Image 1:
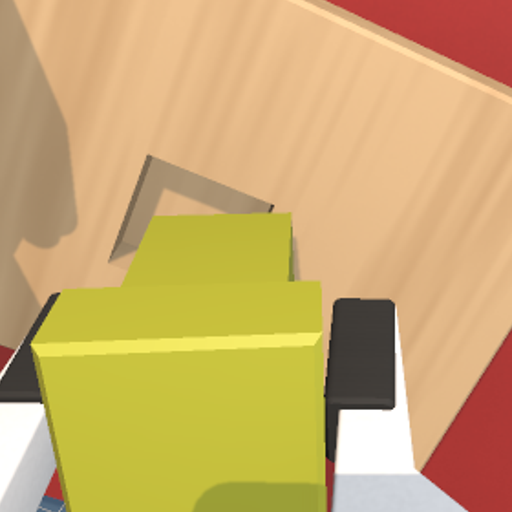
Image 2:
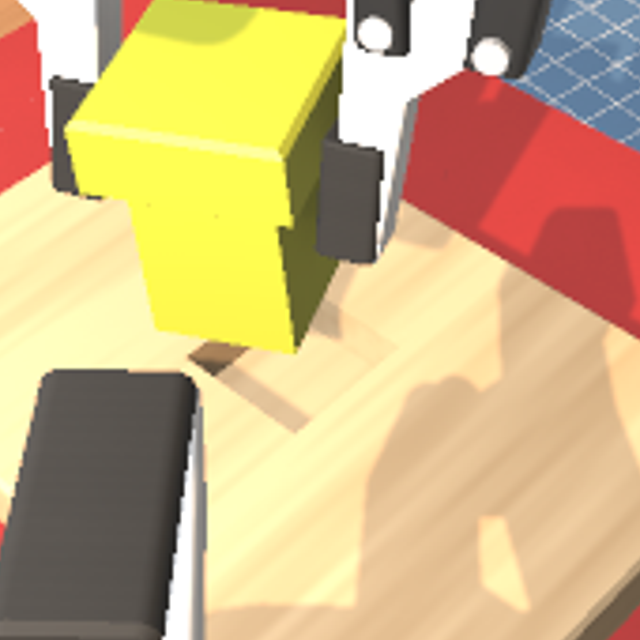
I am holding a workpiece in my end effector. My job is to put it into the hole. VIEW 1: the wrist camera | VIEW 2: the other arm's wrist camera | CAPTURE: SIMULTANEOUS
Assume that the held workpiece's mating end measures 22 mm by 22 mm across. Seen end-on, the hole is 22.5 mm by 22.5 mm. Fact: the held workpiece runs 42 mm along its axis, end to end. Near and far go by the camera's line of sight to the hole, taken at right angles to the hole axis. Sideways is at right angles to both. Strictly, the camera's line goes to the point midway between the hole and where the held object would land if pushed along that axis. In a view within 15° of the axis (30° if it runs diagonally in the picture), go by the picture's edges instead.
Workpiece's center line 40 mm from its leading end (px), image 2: [216, 78]
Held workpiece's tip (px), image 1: [227, 273]
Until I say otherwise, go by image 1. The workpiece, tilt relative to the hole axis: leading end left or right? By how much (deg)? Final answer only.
Left, 3°
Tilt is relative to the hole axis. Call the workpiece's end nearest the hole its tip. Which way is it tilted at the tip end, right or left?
left
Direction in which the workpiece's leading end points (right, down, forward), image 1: [-0.09, -0.40, 0.91]
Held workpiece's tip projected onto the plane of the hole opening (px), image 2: [254, 324]
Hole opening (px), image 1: [189, 234]
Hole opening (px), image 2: [292, 352]
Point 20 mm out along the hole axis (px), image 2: [286, 255]
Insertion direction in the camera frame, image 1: [-0.03, -0.40, 0.91]
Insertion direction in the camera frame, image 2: [0.02, 0.77, 0.64]
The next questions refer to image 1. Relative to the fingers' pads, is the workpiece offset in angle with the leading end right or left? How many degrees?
Left, 6°
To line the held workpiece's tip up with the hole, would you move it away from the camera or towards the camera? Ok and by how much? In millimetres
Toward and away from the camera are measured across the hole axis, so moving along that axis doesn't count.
Towards, 0.4 mm
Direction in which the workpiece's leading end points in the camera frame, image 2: [0.08, 0.78, 0.62]
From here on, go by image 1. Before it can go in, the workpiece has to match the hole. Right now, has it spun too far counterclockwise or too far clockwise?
counterclockwise
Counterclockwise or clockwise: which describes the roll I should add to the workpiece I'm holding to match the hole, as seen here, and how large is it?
Clockwise, 24°.
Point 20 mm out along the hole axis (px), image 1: [161, 295]
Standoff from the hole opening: 7.3 mm
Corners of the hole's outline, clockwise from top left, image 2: [185, 357], [291, 276], [399, 346], [294, 434]
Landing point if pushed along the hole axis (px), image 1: [234, 252]
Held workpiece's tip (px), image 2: [251, 290]
